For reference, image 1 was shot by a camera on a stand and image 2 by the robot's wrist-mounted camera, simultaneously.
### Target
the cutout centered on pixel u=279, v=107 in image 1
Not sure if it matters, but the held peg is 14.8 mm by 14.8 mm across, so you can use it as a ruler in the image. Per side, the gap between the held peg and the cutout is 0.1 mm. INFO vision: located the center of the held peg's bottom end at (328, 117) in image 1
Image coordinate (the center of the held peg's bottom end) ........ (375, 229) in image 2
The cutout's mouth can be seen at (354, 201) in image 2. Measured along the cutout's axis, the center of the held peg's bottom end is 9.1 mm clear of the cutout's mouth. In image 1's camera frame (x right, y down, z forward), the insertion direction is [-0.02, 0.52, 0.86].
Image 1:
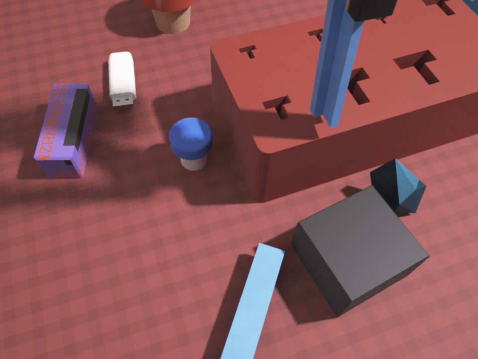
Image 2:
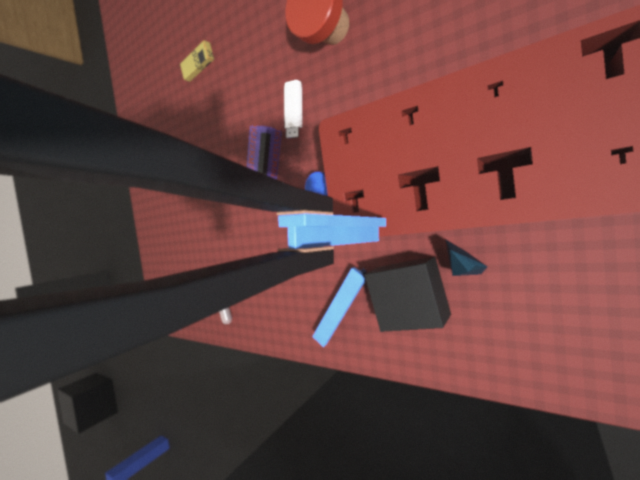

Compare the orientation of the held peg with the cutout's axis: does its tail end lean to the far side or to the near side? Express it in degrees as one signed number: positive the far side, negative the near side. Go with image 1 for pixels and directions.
4.4
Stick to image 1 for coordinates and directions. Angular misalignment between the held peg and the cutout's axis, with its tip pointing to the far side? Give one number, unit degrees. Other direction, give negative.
-4.4
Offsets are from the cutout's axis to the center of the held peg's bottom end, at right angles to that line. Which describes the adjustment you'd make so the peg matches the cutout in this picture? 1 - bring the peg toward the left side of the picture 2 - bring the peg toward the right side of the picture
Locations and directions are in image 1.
1
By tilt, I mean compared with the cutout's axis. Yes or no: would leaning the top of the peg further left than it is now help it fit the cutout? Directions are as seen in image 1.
no
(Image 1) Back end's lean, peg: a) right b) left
b
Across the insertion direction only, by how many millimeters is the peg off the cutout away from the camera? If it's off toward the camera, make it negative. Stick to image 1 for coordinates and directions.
-7 mm
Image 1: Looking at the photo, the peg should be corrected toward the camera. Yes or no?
No
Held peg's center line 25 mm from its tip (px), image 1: (336, 79)
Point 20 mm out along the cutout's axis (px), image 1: (283, 82)
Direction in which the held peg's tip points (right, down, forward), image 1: [0.02, 0.59, 0.81]
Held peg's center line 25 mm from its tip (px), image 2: (358, 230)
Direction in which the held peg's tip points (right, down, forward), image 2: [0.57, -0.02, 0.82]
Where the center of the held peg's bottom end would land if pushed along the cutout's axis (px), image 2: (381, 228)
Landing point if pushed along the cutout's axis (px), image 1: (324, 128)
